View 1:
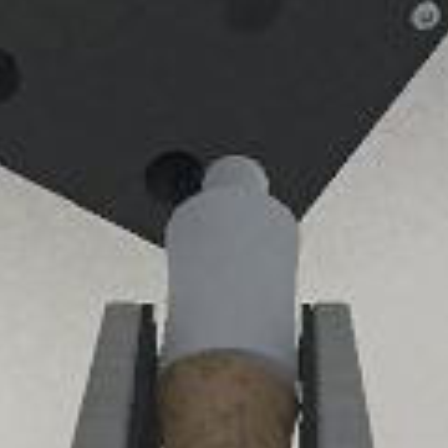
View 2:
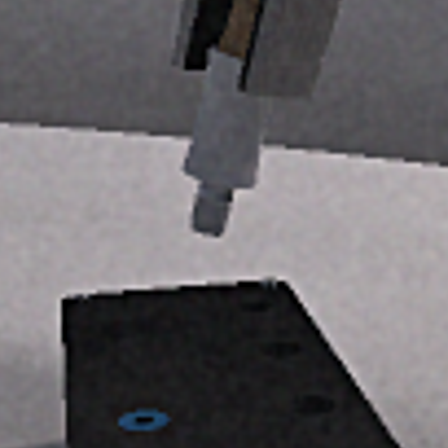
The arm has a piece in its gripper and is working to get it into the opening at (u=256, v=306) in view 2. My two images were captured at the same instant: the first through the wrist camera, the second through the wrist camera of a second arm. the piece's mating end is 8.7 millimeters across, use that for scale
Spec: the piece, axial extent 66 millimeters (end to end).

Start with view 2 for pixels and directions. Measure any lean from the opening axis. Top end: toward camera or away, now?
toward
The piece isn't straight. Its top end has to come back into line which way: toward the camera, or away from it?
away
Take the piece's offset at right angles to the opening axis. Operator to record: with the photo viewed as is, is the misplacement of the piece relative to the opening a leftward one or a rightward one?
Leftward
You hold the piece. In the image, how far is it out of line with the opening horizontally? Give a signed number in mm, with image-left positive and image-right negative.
+11.5 mm
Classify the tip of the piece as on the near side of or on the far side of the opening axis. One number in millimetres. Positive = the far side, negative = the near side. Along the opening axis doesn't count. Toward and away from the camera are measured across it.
-3.0
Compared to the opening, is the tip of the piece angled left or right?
Left.
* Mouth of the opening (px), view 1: (174, 178)
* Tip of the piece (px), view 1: (235, 179)
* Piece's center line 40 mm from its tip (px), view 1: (228, 379)
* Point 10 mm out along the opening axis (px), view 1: (184, 209)
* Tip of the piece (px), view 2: (206, 230)
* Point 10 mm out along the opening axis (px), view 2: (255, 267)
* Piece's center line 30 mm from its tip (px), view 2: (234, 111)
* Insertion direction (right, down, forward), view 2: [0.00, 0.92, 0.39]
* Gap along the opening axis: 20.7 mm
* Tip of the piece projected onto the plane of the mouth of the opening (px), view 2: (209, 311)
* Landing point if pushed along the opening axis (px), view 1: (210, 116)
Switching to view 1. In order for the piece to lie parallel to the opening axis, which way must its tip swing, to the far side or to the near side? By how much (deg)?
Far side, 5°
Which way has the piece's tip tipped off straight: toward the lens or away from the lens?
Toward the lens, by 5°.
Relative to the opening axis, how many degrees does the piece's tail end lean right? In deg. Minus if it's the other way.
-14
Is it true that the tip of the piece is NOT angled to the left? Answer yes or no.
yes
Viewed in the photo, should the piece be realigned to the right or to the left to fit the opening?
Left
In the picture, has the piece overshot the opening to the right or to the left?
It has overshot to the right.
